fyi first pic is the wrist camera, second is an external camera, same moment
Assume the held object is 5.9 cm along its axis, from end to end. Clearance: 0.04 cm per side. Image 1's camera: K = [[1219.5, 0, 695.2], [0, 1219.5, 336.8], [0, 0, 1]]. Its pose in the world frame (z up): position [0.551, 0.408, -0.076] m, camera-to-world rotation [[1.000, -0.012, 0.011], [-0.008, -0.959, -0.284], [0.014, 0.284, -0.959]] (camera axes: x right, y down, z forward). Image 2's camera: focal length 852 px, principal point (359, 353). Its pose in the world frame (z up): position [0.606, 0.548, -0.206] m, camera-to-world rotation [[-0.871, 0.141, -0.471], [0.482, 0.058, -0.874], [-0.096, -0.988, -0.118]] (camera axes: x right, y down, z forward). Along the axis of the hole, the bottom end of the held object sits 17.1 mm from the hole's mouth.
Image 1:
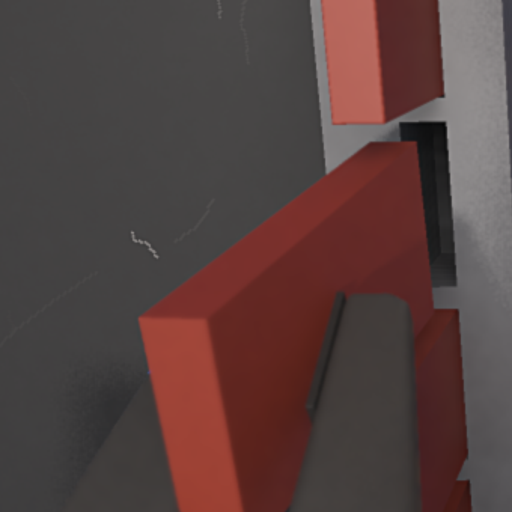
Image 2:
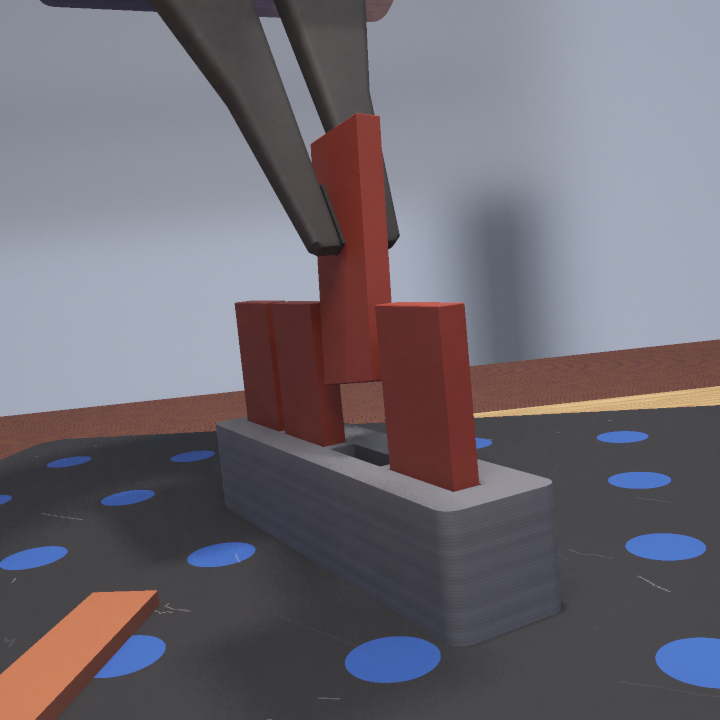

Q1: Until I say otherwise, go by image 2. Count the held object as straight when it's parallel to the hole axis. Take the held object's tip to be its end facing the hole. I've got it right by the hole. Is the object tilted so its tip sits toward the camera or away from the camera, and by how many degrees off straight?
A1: Tip toward the camera, 9°

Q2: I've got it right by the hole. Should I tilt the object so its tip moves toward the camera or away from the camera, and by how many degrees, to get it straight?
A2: Tip away from the camera, 9°

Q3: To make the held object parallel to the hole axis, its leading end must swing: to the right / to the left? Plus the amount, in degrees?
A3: 2° right

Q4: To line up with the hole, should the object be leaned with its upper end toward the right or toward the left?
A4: Its upper end should be leaned toward the left.
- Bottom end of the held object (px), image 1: (403, 228)
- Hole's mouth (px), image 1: (428, 206)
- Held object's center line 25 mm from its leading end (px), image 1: (336, 298)
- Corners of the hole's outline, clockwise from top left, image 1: (399, 121), (446, 121), (457, 287), (411, 287)
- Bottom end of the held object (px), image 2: (359, 382)
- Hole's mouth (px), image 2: (366, 454)
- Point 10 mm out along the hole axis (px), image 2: (362, 412)
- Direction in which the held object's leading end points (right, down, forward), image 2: [0.06, 1.00, -0.04]
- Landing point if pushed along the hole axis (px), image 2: (366, 454)
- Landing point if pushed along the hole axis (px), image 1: (429, 205)
